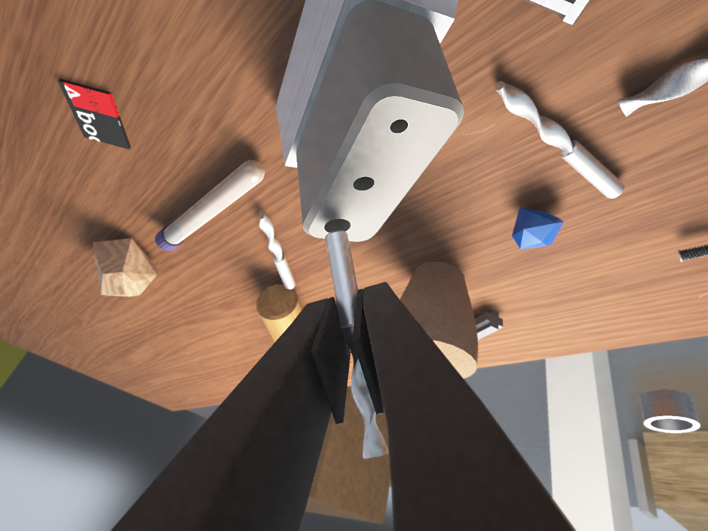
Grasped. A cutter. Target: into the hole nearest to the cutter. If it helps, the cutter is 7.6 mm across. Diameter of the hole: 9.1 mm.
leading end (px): [335, 233]
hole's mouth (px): [337, 226]
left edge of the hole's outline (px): [324, 228]
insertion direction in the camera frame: [-0.13, -0.88, 0.46]
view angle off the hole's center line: 57°
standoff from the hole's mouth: 4.6 mm
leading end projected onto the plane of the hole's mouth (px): [334, 222]
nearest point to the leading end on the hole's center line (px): [339, 237]

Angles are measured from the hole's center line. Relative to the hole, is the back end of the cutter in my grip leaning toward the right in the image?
Yes

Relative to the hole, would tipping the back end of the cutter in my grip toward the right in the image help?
No

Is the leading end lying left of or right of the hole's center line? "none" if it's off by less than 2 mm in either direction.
none

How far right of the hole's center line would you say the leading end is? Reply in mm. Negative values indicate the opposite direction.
-0.9

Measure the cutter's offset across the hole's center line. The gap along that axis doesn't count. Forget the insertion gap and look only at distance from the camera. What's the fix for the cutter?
Move it away from the camera.

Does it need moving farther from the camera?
Yes.

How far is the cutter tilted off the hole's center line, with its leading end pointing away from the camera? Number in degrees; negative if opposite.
-15

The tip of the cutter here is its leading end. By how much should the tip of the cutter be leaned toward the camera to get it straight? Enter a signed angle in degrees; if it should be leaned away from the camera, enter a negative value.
-15°
